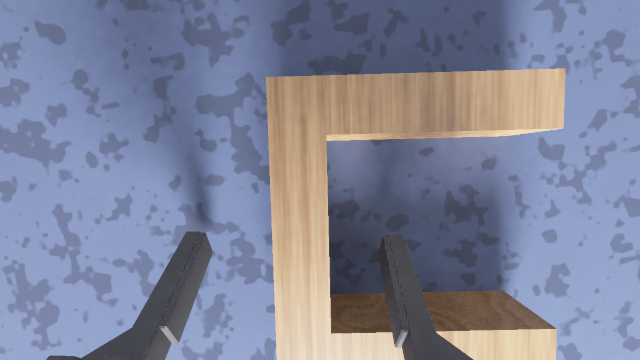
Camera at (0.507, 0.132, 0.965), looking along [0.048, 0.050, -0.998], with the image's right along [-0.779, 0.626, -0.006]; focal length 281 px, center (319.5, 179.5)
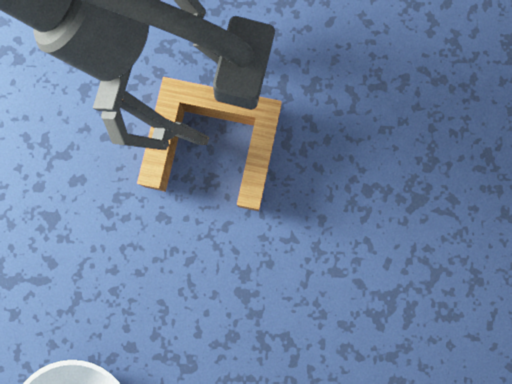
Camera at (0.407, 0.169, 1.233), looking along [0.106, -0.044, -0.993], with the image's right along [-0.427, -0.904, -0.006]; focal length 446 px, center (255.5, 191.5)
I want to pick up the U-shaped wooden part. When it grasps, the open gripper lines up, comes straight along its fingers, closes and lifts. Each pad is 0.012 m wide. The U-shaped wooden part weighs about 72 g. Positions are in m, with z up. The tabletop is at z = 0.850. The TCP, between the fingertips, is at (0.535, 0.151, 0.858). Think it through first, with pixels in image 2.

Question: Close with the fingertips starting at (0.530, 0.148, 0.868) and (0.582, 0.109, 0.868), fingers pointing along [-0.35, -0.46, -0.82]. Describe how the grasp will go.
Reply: Open fingertips: (218, 101) and (235, 28)
Their height above the table: 0.018 m
Way in: a finger hits the U-shaped wooden part at (199, 102).
Answer: A finger hits the U-shaped wooden part on the way in.
